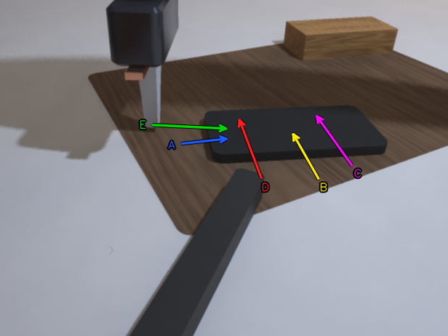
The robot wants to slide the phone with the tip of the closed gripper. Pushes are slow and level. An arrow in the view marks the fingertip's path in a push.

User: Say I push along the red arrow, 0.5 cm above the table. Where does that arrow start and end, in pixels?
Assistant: From [261, 177] to [239, 120]

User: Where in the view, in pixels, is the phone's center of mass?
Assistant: [291, 131]

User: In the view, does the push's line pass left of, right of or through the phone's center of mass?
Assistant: Left of it

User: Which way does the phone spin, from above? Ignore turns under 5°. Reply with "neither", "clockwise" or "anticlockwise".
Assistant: clockwise
